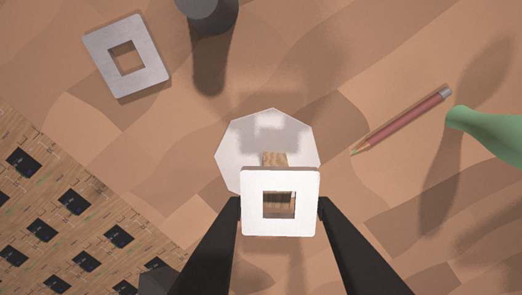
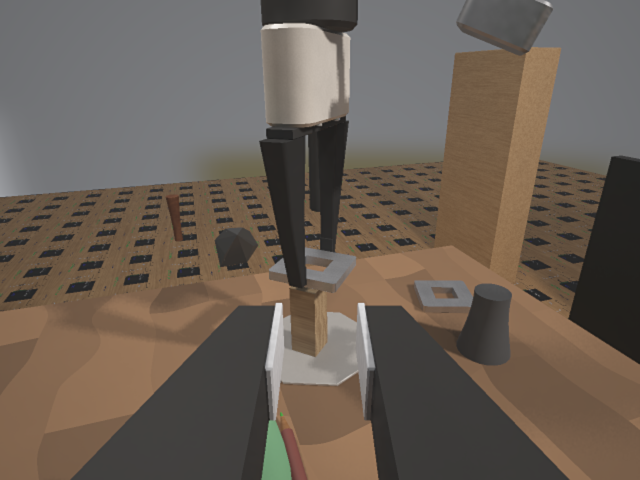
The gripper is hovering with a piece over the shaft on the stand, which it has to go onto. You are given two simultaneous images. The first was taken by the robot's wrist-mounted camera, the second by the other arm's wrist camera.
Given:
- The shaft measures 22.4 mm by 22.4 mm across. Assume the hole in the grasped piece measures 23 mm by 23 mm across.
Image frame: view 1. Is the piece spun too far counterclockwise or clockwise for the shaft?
Counterclockwise

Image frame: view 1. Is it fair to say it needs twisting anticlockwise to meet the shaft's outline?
No

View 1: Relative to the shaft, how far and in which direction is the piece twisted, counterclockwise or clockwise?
It's twisted 5° counterclockwise.

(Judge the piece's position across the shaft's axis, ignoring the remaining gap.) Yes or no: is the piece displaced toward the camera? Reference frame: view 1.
Yes

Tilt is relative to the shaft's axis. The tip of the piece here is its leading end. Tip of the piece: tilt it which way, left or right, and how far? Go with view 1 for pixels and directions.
2° to the left

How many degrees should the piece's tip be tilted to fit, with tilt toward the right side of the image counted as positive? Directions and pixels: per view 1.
-2°

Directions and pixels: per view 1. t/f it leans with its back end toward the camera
true

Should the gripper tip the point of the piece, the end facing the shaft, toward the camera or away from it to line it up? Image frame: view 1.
Toward the camera

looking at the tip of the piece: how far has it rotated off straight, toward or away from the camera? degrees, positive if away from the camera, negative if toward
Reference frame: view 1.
+2°
